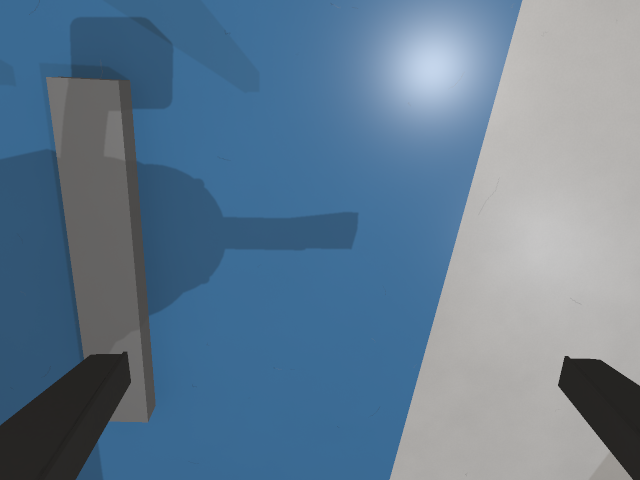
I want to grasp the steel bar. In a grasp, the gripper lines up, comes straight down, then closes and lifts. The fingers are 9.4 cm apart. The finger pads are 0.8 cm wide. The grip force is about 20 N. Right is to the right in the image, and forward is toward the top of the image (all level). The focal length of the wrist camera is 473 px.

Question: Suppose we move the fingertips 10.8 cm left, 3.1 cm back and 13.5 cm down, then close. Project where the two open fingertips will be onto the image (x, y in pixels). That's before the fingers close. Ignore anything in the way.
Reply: (16, 263) and (205, 266)

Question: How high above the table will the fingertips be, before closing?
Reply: 0.3 cm

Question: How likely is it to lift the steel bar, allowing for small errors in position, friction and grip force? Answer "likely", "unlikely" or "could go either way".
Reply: likely
